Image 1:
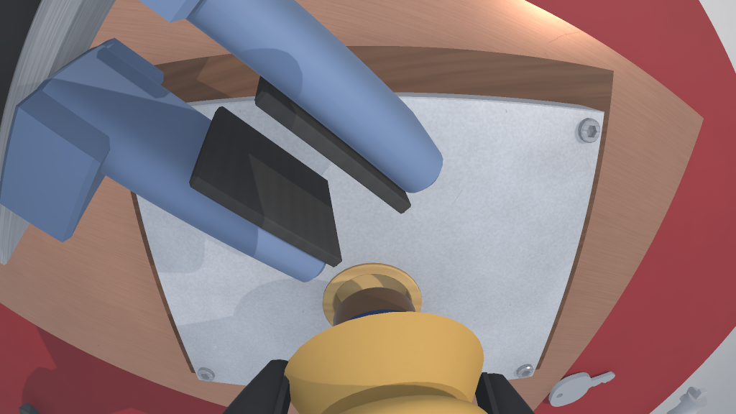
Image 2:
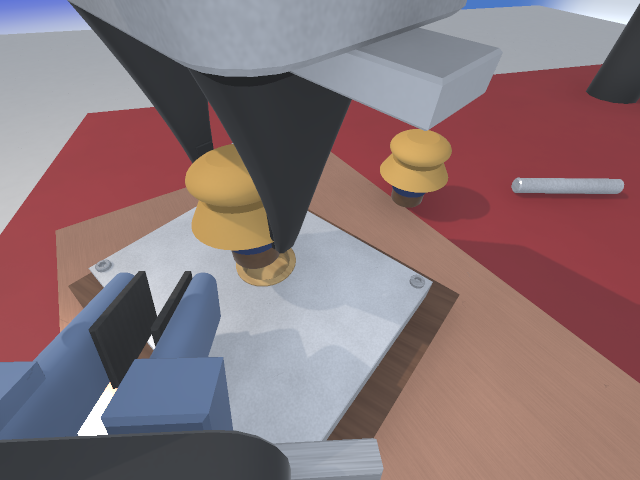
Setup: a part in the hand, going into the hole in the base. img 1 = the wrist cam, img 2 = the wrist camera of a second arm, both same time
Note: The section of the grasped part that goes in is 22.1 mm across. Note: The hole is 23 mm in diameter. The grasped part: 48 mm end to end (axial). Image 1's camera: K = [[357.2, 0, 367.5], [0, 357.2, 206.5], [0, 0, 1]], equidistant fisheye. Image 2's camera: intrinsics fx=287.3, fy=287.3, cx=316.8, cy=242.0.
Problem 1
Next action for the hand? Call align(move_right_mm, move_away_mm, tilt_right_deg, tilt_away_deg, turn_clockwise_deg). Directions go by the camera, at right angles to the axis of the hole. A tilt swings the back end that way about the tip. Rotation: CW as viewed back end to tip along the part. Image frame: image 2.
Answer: align(3.0, 1.5, 0, -6, 0)
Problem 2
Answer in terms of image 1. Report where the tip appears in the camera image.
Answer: (374, 317)
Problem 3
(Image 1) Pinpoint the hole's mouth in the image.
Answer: (372, 307)
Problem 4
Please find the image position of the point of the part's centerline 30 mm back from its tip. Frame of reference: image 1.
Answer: (391, 411)
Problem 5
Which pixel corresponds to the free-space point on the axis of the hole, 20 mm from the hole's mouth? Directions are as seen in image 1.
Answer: (374, 356)
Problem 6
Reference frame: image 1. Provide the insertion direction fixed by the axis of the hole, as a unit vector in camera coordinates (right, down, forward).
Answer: [-0.01, -0.39, 0.92]
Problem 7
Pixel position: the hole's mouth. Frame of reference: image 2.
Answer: (266, 260)
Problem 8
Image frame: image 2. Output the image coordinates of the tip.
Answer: (257, 252)
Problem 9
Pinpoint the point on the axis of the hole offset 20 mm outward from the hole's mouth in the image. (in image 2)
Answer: (259, 231)
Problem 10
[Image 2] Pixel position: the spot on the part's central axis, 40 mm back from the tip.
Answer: (238, 175)
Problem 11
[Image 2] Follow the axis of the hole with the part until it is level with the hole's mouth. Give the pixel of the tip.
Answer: (260, 264)
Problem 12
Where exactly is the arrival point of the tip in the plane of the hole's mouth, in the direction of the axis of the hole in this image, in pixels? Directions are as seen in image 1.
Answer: (373, 298)
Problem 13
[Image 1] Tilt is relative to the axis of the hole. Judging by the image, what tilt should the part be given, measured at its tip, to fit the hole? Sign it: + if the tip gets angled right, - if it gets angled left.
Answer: 5°
